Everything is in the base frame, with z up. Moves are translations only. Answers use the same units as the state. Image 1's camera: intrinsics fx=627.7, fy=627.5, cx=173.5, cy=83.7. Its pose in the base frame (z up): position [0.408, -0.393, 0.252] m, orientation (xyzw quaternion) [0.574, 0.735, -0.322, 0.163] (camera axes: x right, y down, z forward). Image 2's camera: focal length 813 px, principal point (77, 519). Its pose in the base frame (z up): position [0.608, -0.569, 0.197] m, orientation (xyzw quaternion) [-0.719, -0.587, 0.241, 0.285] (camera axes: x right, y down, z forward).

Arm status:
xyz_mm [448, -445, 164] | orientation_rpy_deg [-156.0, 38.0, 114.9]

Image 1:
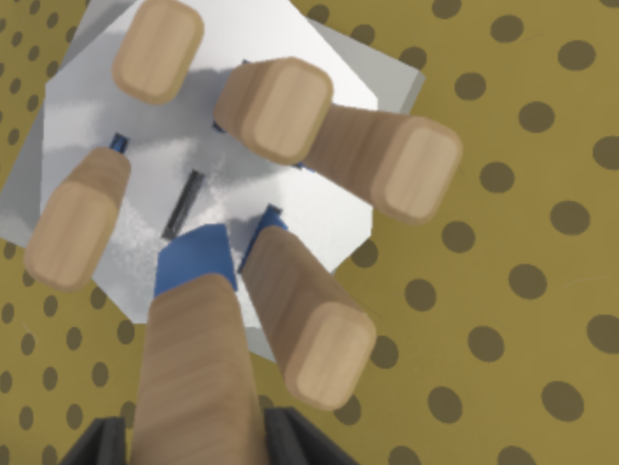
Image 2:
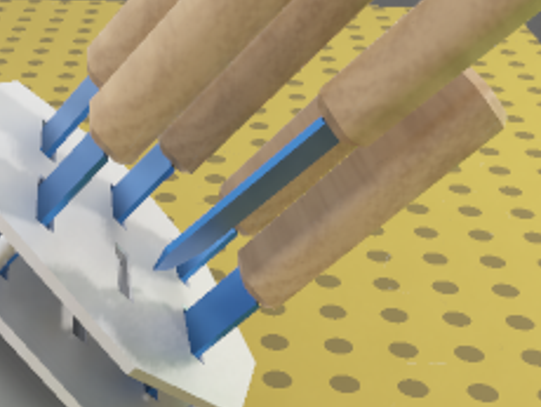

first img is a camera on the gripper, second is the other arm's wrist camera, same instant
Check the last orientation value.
[-156.0, 38.0, 114.9]

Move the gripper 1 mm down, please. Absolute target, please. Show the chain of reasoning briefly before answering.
Now at [448, -445, 164]
Move by [0, 0, -1]
x: 448 + 0 = 448
y: -445 + 0 = -445
z: 164 - 1 = 163
Answer: [448, -445, 163]
